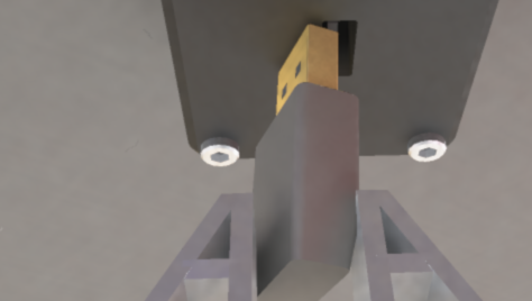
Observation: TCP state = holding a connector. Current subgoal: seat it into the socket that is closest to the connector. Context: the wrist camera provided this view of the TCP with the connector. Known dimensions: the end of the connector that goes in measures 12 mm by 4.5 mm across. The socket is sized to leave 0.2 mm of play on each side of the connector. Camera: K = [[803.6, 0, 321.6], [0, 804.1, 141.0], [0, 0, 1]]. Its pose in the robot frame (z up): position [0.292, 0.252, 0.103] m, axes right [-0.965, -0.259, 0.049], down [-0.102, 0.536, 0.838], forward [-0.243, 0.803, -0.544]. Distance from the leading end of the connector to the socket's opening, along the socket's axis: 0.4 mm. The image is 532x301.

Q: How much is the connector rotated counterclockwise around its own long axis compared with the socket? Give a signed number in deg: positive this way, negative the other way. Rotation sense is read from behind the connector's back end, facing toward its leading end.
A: -21
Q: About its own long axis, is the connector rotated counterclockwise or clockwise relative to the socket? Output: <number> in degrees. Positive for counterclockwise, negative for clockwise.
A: -21
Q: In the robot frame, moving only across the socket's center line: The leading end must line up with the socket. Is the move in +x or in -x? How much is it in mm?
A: 4.2 mm -x
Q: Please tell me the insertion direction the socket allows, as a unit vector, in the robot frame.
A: [0.00, 0.00, -1.00]
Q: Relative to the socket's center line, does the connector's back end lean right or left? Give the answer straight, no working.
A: Left
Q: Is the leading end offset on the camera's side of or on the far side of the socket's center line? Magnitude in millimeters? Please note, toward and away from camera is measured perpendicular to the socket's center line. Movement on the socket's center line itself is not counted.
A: 0.2 mm to the camera's side
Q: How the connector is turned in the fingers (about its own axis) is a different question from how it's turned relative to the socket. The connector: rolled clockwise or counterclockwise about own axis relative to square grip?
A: Clockwise
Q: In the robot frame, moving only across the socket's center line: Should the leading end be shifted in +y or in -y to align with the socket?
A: -y
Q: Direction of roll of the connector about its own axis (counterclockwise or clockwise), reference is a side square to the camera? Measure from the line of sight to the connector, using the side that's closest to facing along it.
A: Clockwise
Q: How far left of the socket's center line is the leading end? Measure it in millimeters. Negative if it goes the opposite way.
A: 4.3
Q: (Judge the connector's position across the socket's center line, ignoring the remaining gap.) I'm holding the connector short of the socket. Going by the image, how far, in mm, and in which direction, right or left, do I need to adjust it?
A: 4.3 mm, right
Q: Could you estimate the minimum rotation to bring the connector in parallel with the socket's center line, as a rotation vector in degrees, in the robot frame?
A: [1, -4, 0]
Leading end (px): (307, 52)
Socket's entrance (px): (337, 49)
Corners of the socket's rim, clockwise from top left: (322, 20), (358, 20), (352, 76), (319, 76)
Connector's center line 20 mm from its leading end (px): (303, 173)
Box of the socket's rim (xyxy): [319, 20, 358, 76]
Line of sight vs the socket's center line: 51°
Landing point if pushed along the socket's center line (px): (307, 50)
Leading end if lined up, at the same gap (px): (337, 51)
